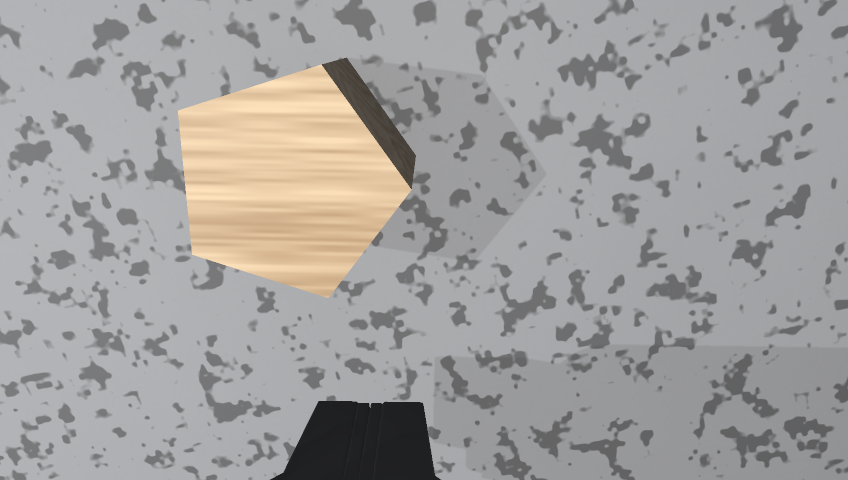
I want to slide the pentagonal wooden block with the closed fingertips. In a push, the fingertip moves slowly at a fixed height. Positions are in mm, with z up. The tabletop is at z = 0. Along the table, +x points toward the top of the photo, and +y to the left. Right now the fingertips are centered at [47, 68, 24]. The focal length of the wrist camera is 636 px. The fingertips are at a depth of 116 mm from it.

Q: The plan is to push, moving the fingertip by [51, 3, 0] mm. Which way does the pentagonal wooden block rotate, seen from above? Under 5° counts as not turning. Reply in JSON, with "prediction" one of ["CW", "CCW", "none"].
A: {"prediction": "CCW"}
